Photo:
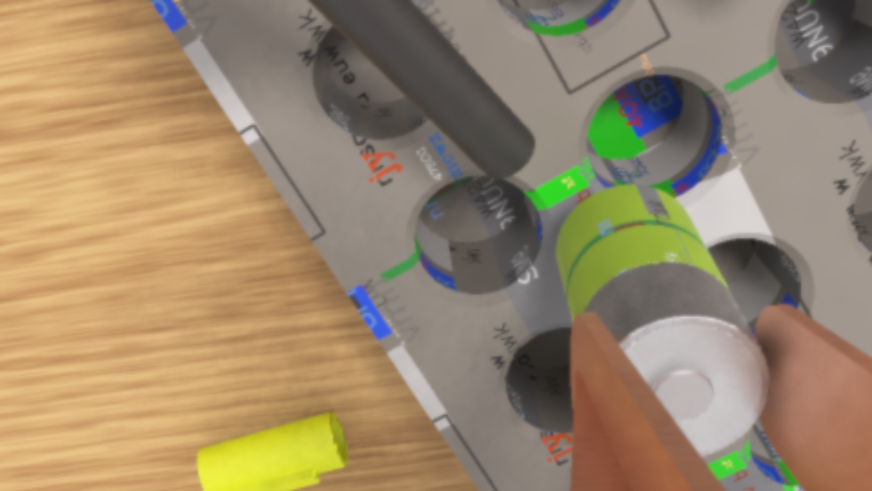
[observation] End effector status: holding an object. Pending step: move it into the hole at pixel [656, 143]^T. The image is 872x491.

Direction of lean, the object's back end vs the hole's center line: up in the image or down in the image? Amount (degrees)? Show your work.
Tip at (624, 246)
50 mm back along its center line: (681, 392)
If it were straight, that would be at (693, 370)
The difference has a component of 23.1 px down in the image
At about 5.94 px/mm, that's 23.1 / 5.94 = 3.9 mm
Its back end leans asin(3.9 / 50) = 4° that way, so its tip points up in the image
Final answer: 4 degrees down

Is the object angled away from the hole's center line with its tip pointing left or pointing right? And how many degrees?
1 degree right

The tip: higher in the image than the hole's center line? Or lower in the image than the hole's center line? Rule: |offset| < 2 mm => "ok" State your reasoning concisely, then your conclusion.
Tip at (624, 246), hole at (656, 143)
Gap along the axis ≈ 14.6 mm
Pushed straight in, it lands at (610, 220)
Its miss has a component of 77.9 px down in the image
Scale that way ≈ 4.79 px/mm
Offset = 77.9 / 4.79 = 16.3 mm
Final answer: lower
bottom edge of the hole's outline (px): (648, 206)
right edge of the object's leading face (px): (694, 248)
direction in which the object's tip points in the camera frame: [0.07, -0.46, 0.88]
